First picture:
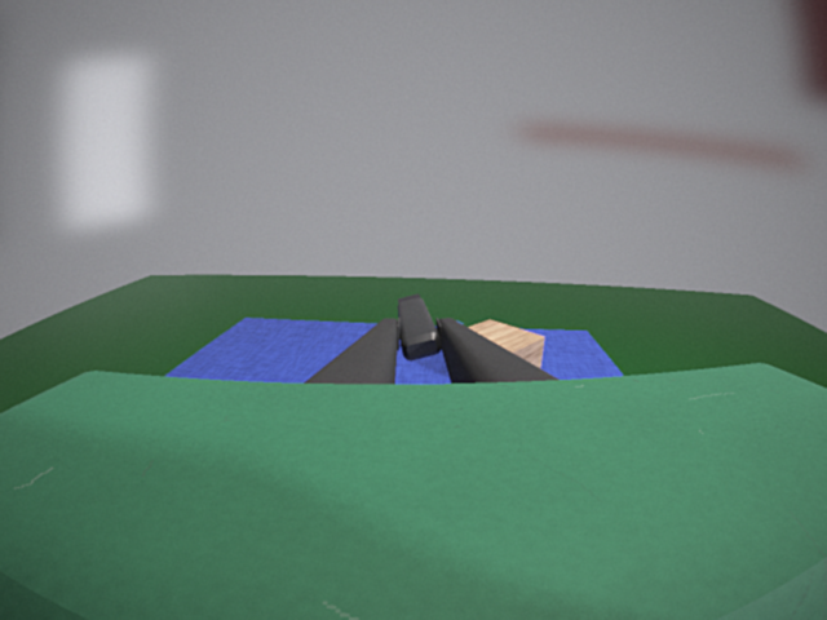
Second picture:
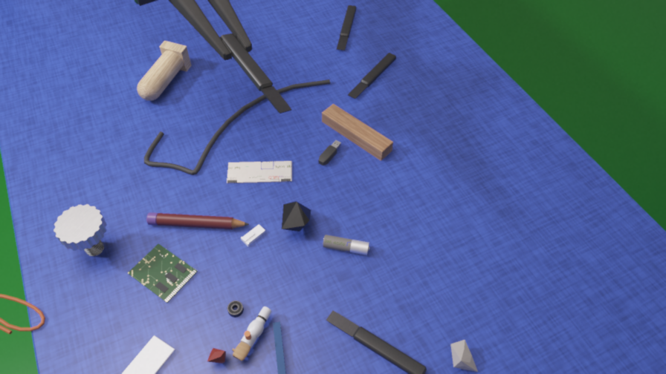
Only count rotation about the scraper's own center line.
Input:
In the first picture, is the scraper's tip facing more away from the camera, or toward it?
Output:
away
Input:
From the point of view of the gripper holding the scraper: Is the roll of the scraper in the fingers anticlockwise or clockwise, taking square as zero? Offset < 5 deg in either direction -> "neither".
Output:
anticlockwise
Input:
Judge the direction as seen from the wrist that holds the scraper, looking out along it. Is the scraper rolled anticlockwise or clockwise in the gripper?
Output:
anticlockwise
